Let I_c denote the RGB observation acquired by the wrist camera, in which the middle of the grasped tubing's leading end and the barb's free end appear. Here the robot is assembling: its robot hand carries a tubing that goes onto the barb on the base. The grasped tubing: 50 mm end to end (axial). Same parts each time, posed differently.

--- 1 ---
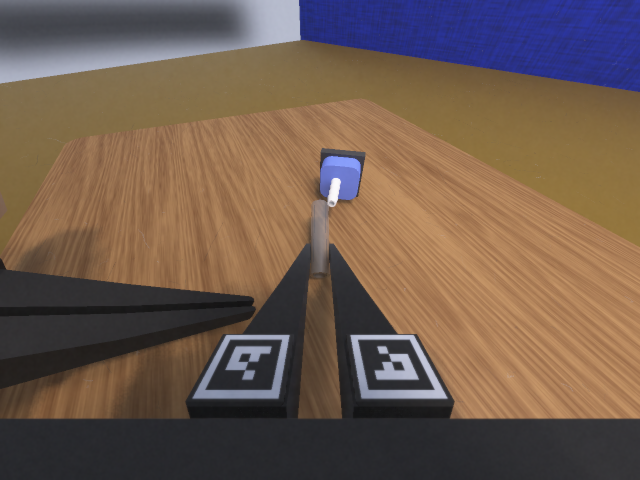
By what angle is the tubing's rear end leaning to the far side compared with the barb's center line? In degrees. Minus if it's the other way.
+13
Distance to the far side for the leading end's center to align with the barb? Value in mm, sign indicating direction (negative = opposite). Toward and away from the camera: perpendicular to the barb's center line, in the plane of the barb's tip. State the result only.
-1.2
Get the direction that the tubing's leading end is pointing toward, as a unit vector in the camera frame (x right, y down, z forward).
[0.00, -0.89, 0.46]

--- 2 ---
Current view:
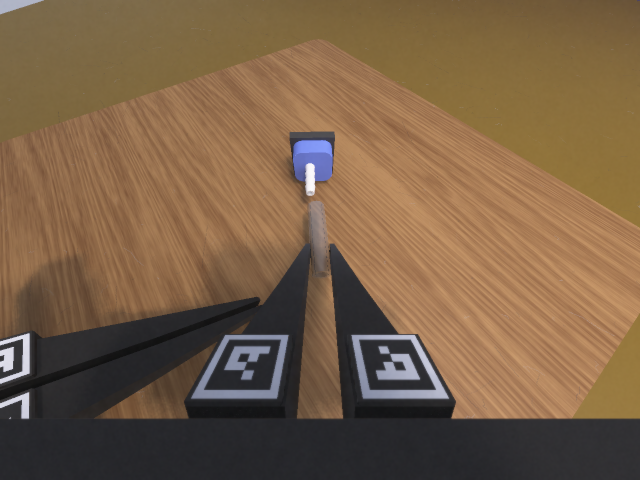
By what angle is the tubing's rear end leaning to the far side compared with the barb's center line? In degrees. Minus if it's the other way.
-2
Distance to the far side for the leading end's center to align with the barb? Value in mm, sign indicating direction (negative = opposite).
+0.8
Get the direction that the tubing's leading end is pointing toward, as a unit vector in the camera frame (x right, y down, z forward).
[-0.08, -0.86, 0.50]

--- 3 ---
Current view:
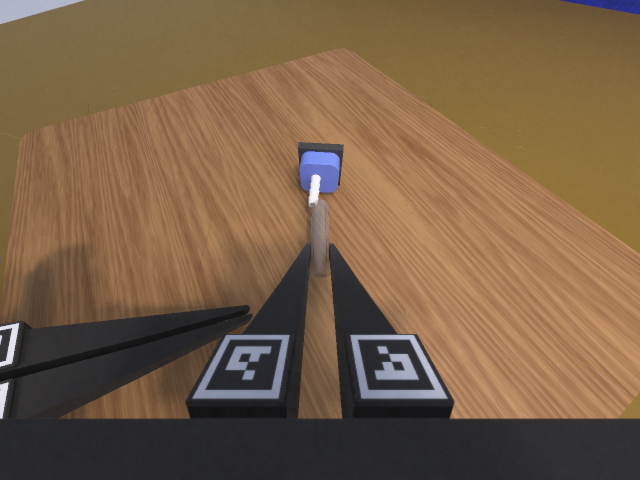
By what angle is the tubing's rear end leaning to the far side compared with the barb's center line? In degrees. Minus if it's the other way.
+1
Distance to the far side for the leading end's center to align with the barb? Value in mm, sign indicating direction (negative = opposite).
+5.5
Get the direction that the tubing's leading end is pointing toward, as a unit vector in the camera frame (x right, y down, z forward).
[0.00, -0.89, 0.46]
